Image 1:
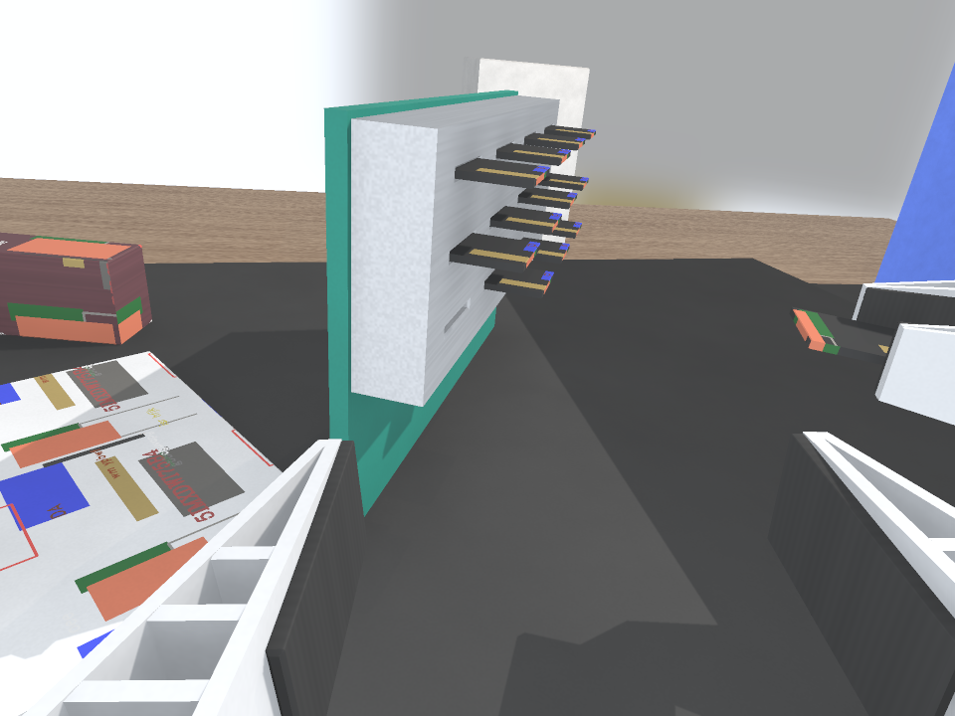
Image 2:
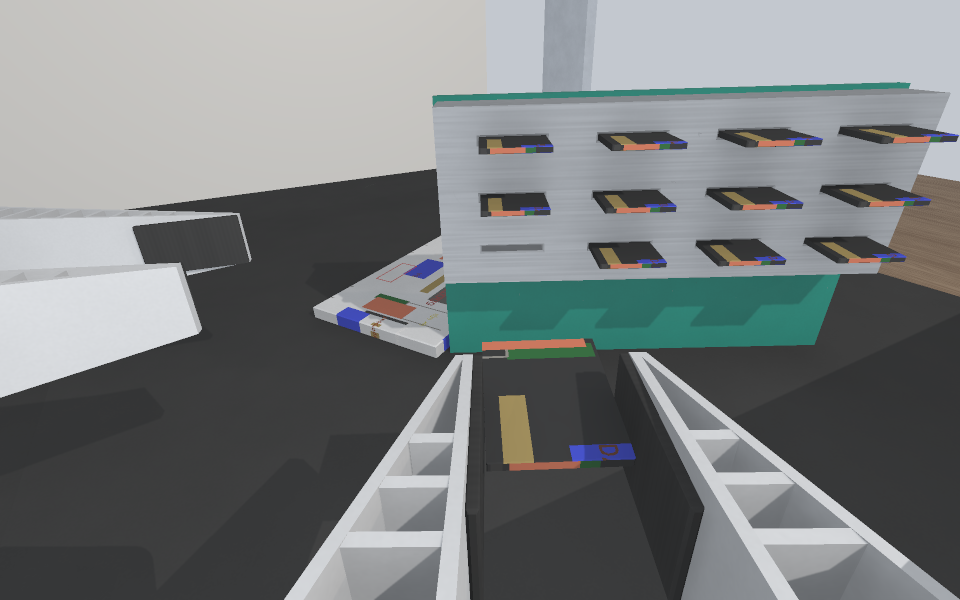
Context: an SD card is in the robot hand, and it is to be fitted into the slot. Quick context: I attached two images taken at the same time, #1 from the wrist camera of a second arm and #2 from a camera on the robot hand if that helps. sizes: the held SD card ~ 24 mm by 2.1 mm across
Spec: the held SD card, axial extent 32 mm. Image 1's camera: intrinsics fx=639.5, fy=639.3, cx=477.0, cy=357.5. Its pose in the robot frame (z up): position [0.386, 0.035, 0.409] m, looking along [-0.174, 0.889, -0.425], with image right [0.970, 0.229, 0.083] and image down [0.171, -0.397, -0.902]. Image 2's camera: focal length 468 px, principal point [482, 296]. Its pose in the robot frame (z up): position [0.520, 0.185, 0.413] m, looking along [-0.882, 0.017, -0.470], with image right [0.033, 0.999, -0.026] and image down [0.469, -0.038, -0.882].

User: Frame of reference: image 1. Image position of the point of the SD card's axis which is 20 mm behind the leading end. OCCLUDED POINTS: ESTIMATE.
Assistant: [884, 344]
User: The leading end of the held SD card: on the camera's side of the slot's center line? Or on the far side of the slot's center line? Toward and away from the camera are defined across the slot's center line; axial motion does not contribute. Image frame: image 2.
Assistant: camera's side
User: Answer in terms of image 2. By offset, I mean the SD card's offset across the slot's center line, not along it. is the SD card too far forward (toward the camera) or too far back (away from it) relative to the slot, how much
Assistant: too far forward, 13.5 mm
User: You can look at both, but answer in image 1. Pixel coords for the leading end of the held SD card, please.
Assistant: [799, 326]
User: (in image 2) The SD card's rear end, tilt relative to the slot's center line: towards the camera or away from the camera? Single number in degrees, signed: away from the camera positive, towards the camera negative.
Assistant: +4
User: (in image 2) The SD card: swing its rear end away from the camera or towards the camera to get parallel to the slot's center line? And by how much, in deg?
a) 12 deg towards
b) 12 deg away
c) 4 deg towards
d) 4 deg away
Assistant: c
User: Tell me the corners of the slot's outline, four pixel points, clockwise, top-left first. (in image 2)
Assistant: [481, 246], [542, 244], [542, 250], [481, 252]
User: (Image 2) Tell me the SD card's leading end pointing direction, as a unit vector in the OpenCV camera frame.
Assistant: [-0.02, -0.53, 0.85]
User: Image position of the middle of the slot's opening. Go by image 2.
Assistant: [512, 248]
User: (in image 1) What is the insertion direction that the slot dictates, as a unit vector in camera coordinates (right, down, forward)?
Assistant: [-0.96, -0.18, 0.20]
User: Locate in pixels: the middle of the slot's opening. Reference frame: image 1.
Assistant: [457, 317]
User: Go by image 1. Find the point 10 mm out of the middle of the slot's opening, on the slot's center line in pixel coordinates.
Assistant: [491, 323]
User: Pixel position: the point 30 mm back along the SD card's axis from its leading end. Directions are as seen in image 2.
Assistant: [559, 455]
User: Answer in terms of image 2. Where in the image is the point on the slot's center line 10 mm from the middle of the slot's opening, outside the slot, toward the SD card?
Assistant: [513, 258]
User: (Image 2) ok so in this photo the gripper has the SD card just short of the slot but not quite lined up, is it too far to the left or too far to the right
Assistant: too far to the right
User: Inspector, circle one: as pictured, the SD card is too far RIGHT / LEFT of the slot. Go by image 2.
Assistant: Right
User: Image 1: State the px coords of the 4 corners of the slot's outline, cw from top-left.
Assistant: [469, 300], [469, 307], [444, 336], [445, 328]
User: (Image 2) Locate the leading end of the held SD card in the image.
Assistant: [536, 343]
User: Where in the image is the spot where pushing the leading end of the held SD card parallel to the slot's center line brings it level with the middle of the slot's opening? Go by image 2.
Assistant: [513, 215]
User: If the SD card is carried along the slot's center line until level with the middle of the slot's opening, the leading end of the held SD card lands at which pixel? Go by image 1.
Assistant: [461, 271]
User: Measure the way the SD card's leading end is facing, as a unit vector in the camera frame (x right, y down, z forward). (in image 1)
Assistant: [-0.96, -0.23, 0.16]
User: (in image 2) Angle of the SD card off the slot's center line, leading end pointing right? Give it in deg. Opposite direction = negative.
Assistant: -1
